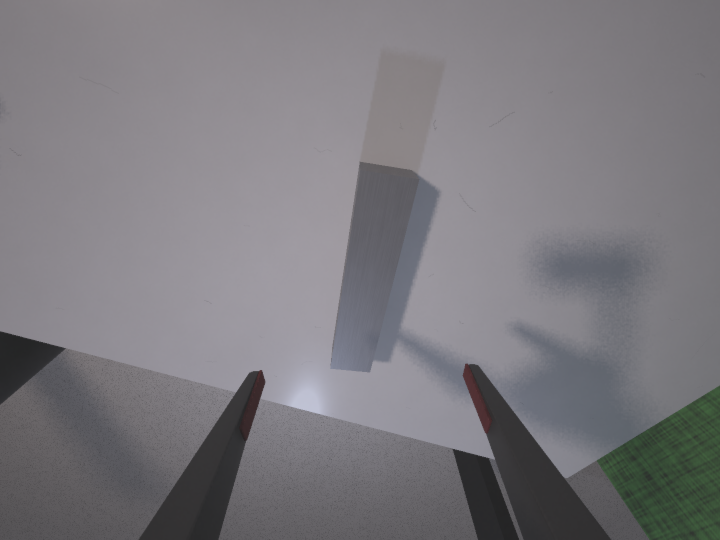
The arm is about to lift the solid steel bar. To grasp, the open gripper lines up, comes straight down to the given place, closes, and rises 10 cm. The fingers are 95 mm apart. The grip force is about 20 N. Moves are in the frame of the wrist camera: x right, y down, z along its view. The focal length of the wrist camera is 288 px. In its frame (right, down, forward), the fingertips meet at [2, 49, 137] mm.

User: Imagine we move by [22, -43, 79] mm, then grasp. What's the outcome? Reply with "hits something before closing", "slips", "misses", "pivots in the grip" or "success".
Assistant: success

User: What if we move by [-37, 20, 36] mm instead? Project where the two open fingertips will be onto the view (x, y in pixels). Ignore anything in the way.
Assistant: [223, 387] and [381, 382]

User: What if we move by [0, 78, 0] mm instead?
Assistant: [264, 539] and [463, 533]

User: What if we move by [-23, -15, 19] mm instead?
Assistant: [234, 335] and [409, 329]

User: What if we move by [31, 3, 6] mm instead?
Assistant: [331, 378] and [522, 372]

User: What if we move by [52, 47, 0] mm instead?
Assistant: [372, 474] and [572, 468]

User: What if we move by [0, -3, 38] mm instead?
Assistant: [285, 347] and [441, 342]

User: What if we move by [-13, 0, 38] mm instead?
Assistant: [264, 353] and [420, 348]

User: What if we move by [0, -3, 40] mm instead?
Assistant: [285, 347] and [440, 342]
